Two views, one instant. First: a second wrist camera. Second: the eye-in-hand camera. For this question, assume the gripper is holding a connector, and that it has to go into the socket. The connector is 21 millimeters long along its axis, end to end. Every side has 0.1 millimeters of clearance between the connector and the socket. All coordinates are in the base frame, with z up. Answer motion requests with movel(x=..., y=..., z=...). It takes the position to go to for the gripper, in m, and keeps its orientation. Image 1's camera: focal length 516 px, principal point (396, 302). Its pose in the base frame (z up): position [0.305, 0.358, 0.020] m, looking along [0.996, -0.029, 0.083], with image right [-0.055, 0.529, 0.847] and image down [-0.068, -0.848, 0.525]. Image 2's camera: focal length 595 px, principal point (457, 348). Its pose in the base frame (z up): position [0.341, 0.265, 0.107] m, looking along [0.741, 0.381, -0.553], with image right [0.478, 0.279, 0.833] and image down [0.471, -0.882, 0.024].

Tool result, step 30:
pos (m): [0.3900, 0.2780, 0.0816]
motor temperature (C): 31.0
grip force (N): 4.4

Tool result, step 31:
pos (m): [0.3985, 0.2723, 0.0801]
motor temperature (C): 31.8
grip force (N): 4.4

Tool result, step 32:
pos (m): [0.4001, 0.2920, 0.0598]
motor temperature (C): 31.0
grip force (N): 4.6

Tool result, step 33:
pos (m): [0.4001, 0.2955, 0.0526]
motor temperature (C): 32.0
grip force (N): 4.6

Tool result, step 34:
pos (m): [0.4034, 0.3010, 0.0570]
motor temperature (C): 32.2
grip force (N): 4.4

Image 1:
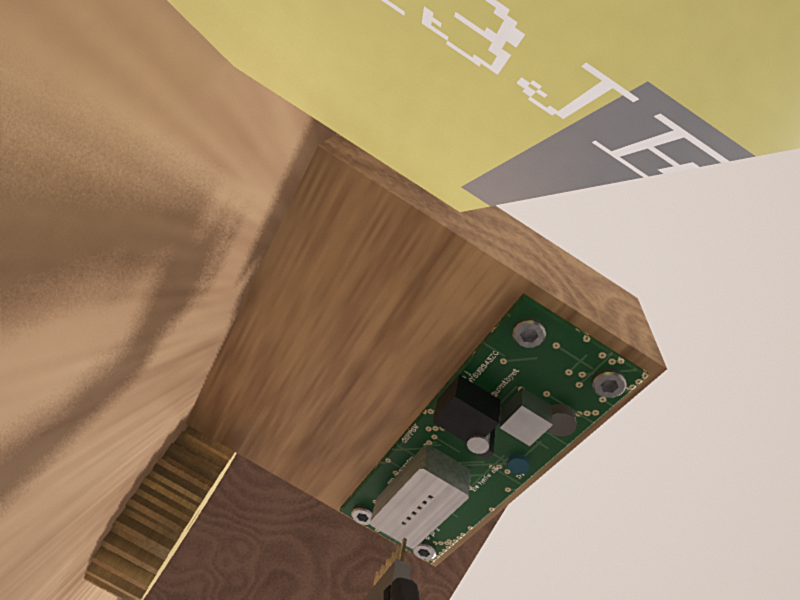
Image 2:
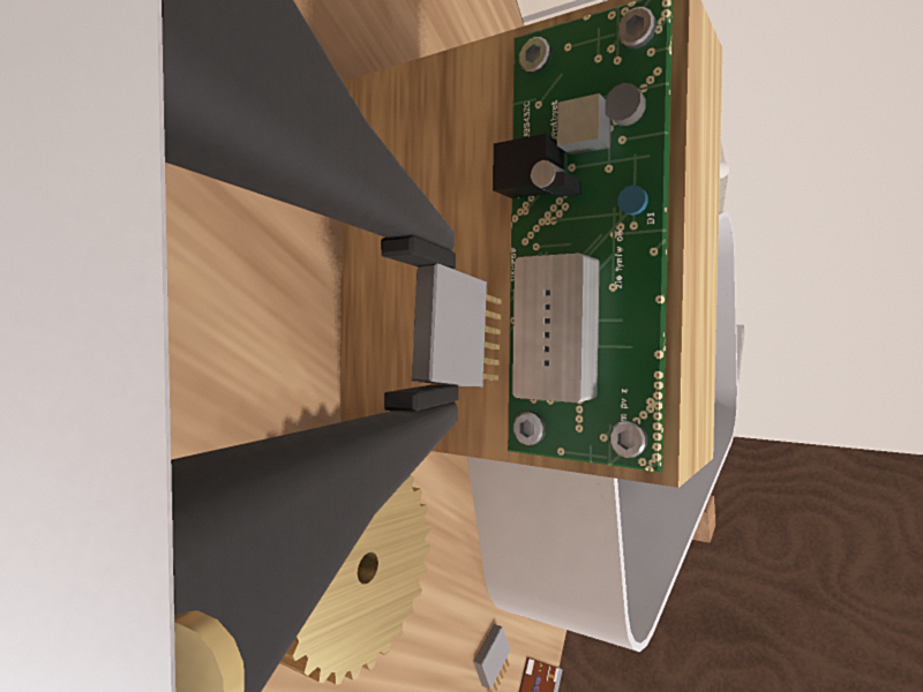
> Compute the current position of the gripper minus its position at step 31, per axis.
[0.0049, 0.0287, -0.0231]
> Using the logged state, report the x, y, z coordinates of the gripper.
[0.4034, 0.3010, 0.0570]
